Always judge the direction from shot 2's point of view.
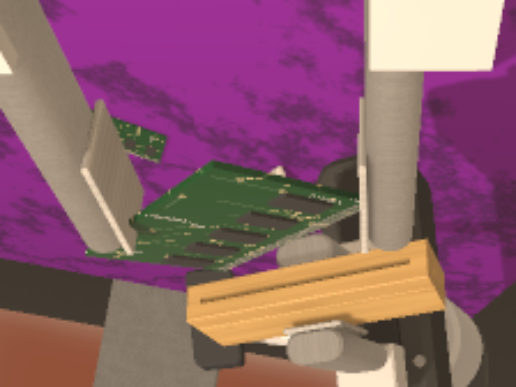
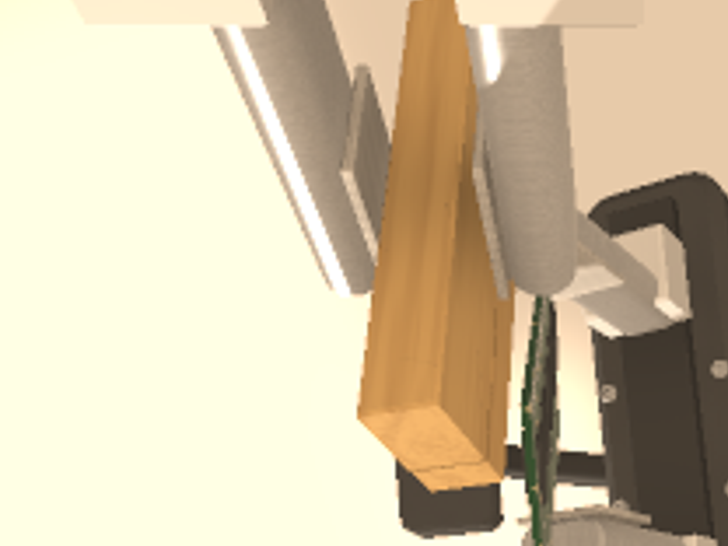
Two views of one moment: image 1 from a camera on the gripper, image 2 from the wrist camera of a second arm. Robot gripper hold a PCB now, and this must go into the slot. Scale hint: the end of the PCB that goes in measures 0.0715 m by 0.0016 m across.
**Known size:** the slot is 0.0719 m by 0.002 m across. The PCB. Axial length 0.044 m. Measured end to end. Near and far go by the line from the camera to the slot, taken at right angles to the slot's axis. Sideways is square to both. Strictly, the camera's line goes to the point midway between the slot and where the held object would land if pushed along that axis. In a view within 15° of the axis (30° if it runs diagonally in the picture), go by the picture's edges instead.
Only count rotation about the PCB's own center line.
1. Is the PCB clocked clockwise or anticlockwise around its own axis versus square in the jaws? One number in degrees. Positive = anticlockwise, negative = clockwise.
-6
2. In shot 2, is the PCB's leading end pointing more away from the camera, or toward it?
Toward
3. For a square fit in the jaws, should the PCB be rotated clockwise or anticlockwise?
Anticlockwise
